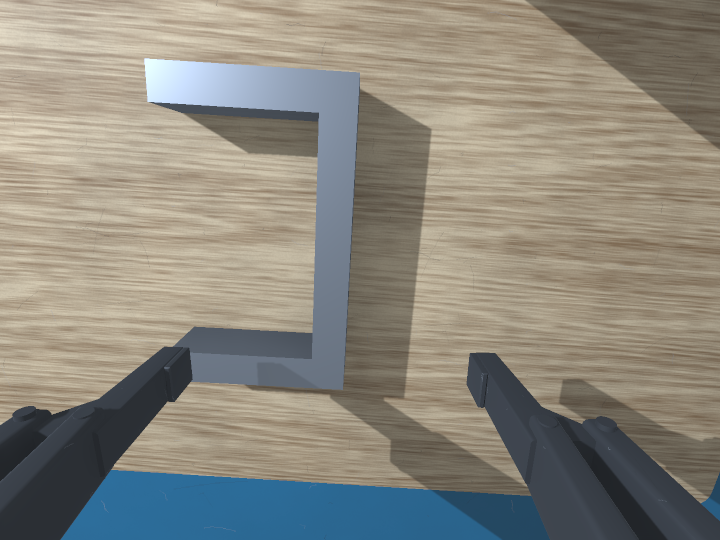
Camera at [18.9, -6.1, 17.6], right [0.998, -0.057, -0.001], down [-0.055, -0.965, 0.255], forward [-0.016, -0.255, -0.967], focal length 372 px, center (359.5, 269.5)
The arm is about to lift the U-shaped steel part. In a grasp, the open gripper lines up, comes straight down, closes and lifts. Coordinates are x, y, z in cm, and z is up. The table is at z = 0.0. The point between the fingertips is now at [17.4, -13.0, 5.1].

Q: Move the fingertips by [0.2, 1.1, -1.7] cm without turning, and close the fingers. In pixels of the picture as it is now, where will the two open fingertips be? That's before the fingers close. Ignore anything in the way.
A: [210, 318] and [462, 323]

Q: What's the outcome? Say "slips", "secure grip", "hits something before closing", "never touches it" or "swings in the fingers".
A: never touches it

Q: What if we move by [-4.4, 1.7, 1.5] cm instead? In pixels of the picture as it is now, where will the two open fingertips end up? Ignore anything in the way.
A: [27, 345] and [344, 351]
